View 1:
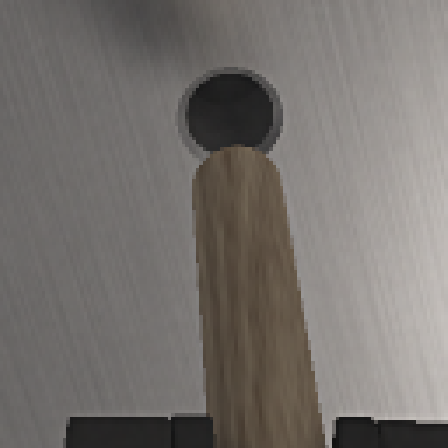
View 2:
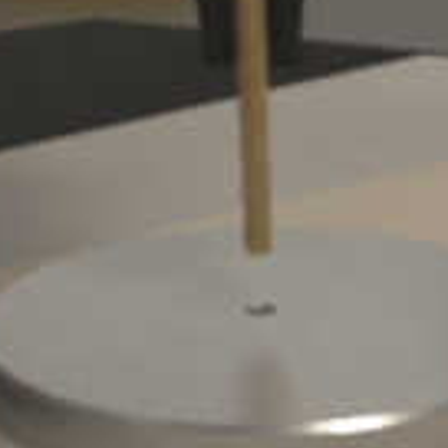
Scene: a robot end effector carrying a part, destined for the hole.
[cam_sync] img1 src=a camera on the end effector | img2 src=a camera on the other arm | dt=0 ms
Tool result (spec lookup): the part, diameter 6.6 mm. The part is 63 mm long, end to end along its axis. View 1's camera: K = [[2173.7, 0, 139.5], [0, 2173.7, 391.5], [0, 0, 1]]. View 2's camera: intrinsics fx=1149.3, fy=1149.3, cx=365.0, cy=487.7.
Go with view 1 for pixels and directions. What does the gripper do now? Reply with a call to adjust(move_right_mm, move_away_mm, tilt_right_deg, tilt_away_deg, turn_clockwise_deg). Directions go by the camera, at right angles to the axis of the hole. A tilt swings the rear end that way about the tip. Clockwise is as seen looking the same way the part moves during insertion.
adjust(0.1, 0.0, 0, 0, 0)
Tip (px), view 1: [237, 188]
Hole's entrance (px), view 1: [230, 118]
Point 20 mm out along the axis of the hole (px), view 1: [242, 214]
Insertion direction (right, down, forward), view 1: [-0.01, -0.45, 0.89]
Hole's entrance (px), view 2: [260, 309]
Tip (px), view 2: [258, 251]
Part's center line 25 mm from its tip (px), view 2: [254, 146]
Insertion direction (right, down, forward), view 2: [-0.01, 0.88, 0.48]
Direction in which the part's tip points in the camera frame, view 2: [-0.01, 0.88, 0.48]
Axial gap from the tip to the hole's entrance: 14.9 mm
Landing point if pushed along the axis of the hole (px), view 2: [260, 309]
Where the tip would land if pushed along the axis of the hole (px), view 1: [228, 118]
